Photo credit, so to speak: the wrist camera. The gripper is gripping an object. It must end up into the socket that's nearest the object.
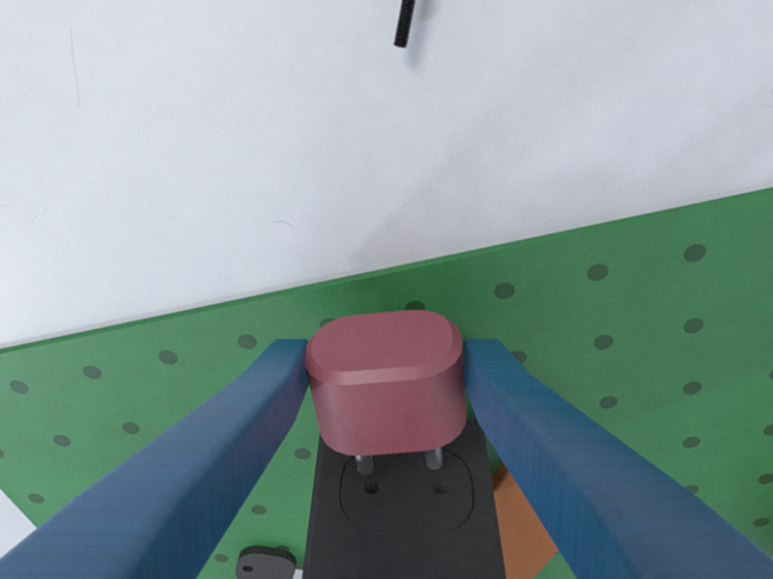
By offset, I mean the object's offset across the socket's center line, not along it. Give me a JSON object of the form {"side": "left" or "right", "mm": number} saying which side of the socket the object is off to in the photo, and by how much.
{"side": "left", "mm": 1.9}
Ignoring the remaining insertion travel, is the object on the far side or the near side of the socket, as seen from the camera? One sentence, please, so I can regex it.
It is on the far side.
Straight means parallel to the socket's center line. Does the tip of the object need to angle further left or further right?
Further left
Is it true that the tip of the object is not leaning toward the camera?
No
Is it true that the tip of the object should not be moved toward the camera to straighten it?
Yes
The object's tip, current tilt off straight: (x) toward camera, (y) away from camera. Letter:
x
